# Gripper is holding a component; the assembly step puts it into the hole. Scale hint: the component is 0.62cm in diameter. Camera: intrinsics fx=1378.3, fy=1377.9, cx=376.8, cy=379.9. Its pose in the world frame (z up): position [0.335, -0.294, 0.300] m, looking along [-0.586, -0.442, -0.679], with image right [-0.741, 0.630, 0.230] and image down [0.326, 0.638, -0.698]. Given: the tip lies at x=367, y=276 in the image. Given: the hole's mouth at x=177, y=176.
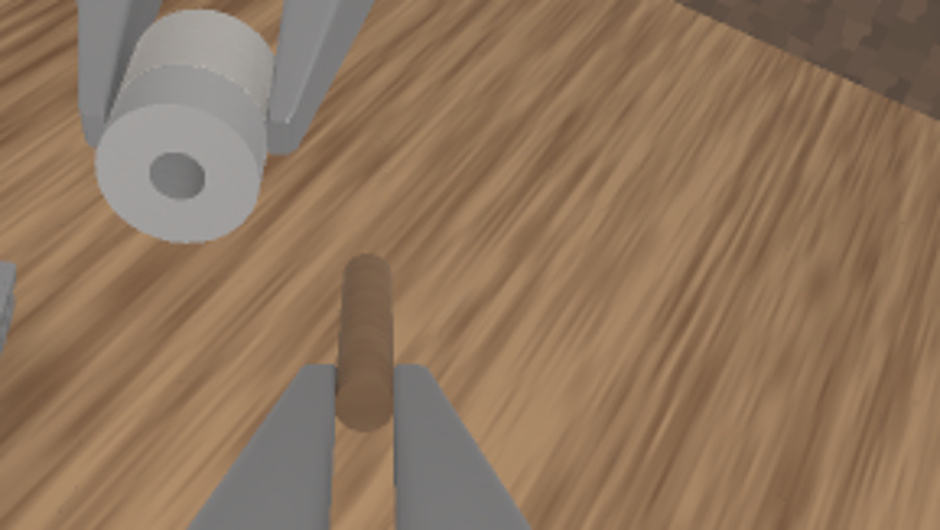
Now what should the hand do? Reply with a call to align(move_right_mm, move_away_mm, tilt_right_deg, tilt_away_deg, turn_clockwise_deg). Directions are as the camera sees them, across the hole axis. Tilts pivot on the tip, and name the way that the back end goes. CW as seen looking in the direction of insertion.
align(-25.4, -7.5, 0, 16, 0)
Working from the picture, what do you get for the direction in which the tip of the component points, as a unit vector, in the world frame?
[-0.67, -0.68, -0.30]
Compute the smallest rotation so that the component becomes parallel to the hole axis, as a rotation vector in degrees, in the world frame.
[-12, 11, 1]
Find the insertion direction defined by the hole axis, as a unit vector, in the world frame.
[-0.69, -0.72, -0.03]
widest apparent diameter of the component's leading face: 49 px
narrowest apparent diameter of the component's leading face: 45 px
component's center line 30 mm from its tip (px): x=364, y=381
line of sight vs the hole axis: 35 deg
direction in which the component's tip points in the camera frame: [0.00, -0.44, 0.90]
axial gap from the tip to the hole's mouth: 3 mm
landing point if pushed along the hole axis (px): x=368, y=264
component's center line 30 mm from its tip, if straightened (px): x=350, y=443
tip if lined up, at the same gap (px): x=173, y=188
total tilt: 16 deg
